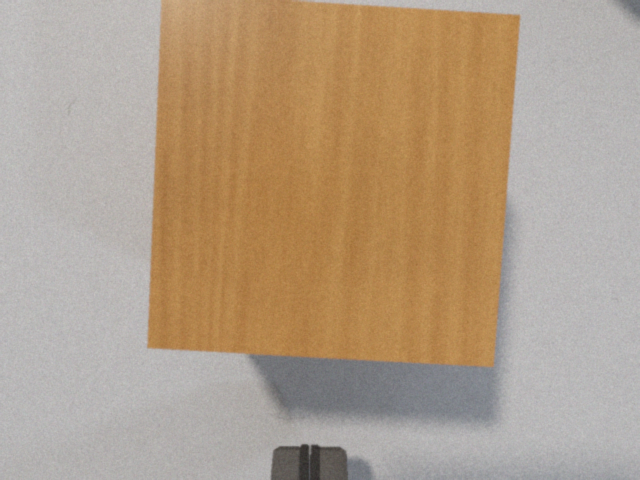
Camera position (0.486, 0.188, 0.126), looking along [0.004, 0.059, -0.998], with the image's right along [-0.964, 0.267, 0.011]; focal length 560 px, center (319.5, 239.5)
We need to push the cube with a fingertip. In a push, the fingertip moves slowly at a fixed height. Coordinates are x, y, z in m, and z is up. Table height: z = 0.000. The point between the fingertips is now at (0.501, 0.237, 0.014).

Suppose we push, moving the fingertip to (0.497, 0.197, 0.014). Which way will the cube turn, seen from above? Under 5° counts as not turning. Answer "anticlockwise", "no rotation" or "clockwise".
clockwise

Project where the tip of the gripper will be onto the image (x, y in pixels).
(272, 261)

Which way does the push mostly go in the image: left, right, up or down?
up

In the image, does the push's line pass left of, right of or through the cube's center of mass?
Left of it
